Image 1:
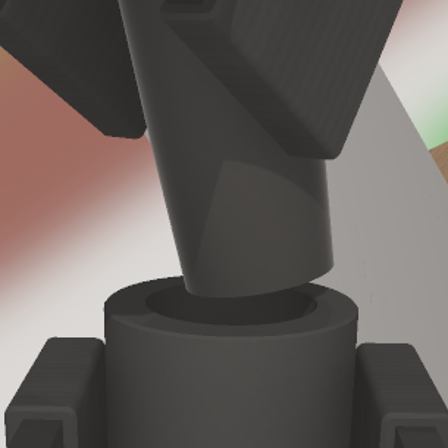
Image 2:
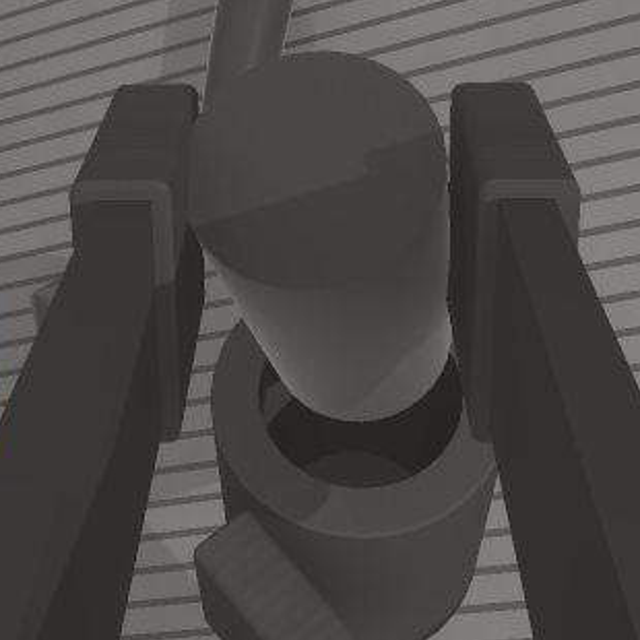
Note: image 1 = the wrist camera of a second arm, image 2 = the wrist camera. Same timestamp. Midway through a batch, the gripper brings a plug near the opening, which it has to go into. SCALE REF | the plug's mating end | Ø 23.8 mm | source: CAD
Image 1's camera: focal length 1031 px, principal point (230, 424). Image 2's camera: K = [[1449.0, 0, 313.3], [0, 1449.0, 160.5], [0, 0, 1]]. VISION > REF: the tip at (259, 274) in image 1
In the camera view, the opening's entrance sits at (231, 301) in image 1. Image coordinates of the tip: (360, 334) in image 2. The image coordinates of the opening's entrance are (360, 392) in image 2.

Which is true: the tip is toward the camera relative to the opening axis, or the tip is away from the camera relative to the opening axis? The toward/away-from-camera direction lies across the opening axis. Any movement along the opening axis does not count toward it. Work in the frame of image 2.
Away
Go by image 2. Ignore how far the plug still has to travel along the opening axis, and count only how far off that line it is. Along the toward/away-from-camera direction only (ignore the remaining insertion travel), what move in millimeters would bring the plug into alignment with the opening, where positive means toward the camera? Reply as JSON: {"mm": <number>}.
{"mm": 6}
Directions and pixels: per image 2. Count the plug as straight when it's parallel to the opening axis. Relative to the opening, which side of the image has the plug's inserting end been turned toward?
Right
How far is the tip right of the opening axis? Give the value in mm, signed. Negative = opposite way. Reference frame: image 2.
0
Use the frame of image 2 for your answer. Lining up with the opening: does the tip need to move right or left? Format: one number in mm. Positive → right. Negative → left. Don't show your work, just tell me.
0
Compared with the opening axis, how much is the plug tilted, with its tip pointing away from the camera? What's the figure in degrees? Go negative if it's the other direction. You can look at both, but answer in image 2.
8
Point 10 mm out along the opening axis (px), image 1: (232, 230)
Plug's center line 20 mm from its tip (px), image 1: (236, 133)
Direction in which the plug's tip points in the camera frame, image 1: [0.17, 0.91, 0.37]
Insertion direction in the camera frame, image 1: [-0.02, 0.93, 0.36]
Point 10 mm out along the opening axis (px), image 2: (362, 351)
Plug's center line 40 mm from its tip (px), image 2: (316, 182)
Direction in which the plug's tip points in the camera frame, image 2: [0.13, 0.47, 0.87]
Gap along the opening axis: 3 mm
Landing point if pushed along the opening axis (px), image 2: (360, 346)
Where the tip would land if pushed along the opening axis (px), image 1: (258, 294)
